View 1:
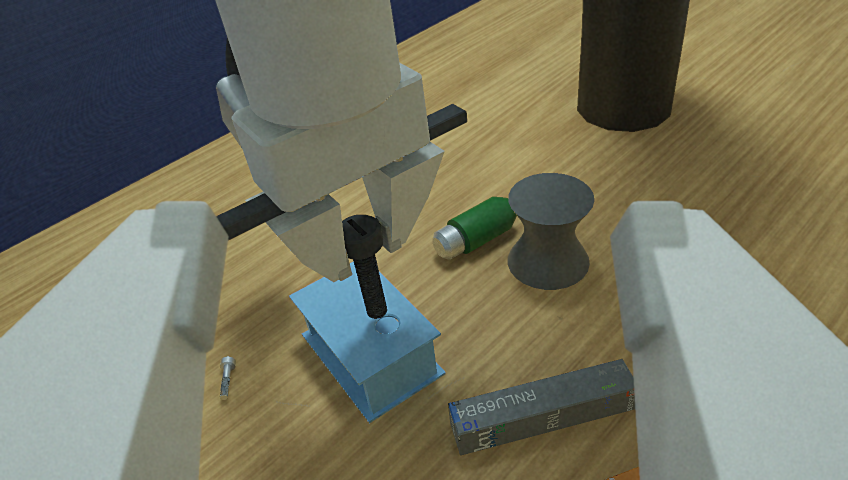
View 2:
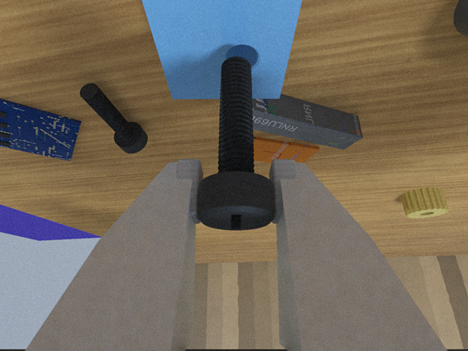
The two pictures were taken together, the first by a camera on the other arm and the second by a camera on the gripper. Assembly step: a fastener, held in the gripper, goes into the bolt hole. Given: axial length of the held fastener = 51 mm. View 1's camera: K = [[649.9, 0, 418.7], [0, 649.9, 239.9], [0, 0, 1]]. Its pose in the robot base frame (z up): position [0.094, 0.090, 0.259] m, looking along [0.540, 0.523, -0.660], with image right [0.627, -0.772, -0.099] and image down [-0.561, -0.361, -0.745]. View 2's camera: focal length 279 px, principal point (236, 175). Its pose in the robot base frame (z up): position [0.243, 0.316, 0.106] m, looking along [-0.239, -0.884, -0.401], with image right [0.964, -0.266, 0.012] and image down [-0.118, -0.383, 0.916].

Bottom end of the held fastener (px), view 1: (377, 311)
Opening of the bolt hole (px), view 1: (386, 323)
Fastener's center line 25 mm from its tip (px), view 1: (367, 272)
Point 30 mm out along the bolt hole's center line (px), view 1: (377, 278)
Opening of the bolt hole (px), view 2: (241, 59)
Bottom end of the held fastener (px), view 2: (236, 67)
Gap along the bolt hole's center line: 7 mm
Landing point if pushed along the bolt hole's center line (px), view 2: (235, 51)
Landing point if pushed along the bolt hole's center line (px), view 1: (379, 321)

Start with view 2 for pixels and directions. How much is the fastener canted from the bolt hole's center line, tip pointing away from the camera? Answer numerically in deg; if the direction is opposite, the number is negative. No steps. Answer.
1

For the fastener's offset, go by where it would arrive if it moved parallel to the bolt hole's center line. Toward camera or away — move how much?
3 mm away from the camera.

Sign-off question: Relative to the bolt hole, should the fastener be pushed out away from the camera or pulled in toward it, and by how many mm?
Out away from the camera, 3 mm

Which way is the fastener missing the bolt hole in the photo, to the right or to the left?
It's missing it to the left.

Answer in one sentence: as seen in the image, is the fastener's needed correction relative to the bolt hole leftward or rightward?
Its needed correction is rightward.

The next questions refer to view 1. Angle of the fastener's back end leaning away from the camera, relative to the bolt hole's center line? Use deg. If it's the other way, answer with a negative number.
1
